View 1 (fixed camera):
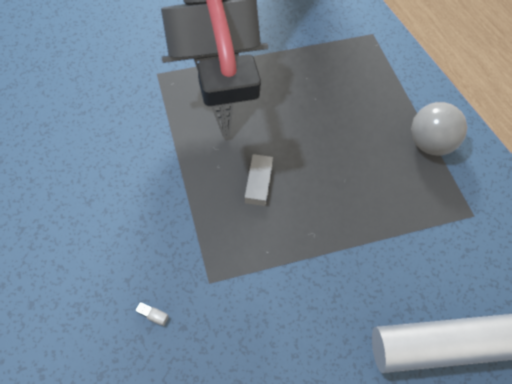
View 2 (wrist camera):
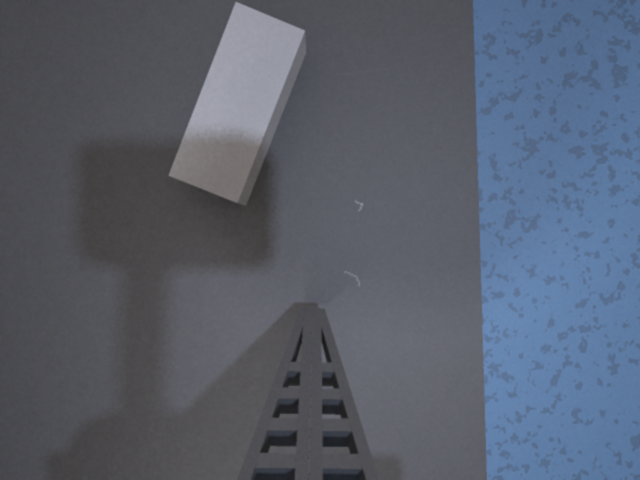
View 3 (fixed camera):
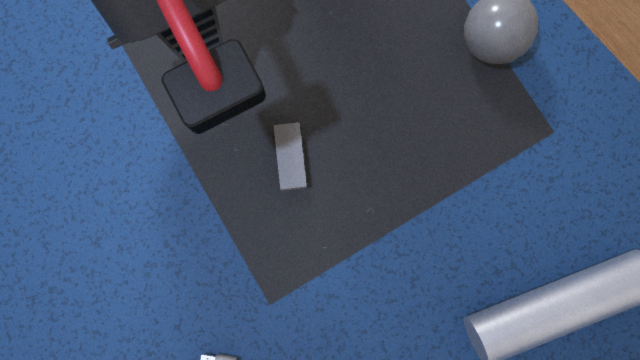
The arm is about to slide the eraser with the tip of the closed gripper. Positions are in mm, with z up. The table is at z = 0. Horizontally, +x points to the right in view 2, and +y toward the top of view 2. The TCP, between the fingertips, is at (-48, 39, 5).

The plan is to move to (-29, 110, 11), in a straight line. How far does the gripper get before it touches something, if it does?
All the way
